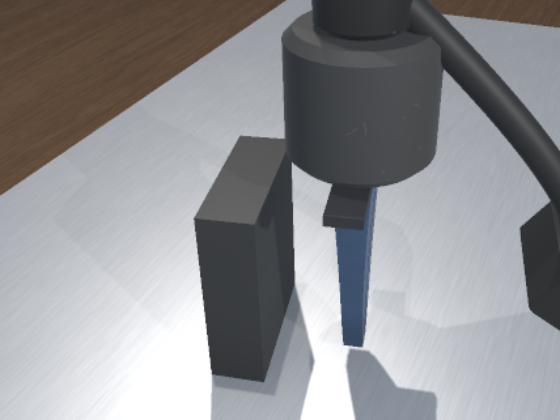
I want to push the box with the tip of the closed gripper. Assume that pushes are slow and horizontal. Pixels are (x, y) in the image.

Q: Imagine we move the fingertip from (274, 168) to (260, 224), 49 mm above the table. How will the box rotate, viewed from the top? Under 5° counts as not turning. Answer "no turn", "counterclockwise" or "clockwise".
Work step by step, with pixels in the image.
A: In the image, it goes mostly down.
The center of mass is at (251, 255).
The push's line passes through the center of mass.
Pushing down, through the center of mass, slides it with almost no turn.
Answer: no turn
